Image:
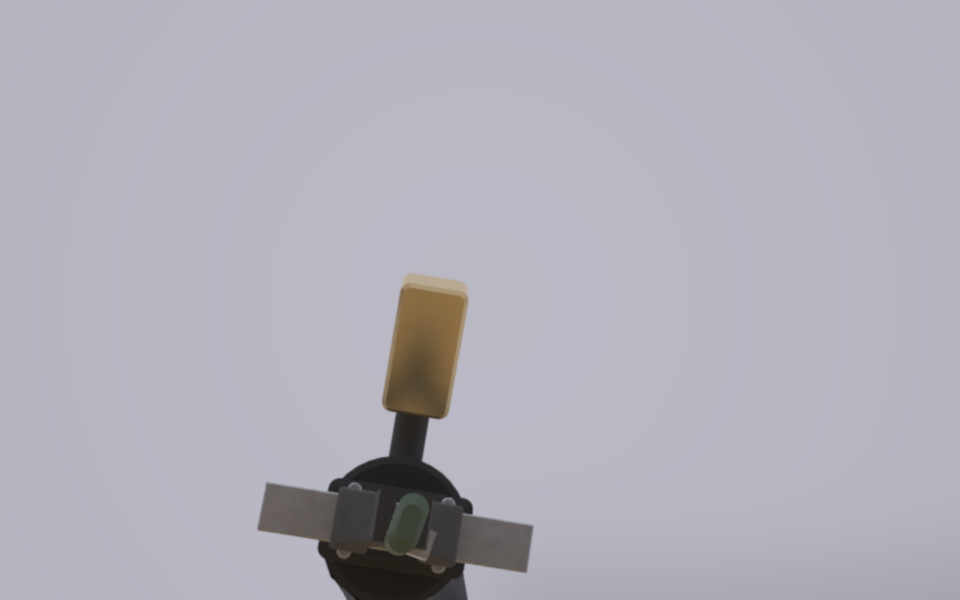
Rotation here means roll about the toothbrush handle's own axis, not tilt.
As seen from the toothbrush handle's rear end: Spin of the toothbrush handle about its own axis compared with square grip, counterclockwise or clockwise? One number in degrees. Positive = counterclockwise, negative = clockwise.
11
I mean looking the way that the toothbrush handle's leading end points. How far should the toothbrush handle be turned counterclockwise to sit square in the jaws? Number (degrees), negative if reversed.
-11
